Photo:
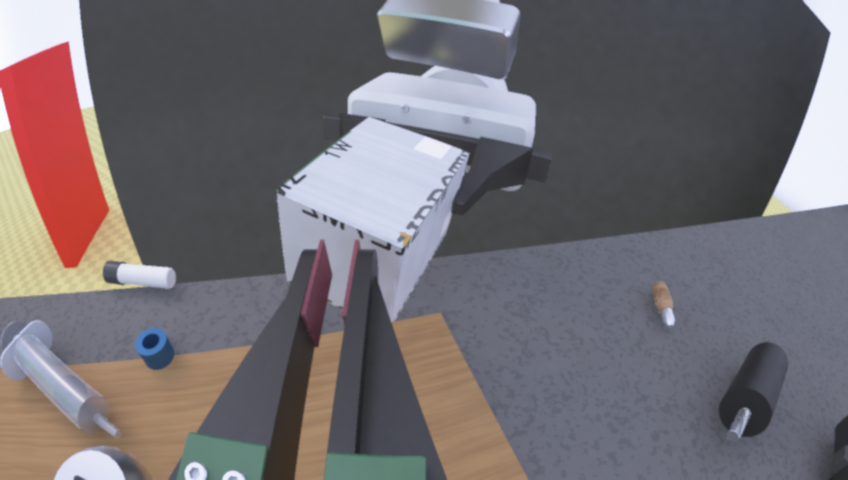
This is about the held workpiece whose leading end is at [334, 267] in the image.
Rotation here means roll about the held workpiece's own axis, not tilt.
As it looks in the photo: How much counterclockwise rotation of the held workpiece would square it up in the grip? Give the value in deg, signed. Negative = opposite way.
7

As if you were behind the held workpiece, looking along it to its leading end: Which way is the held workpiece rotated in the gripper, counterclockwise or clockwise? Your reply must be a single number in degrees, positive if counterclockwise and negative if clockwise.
7

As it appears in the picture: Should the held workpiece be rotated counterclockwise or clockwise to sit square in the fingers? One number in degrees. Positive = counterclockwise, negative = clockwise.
7
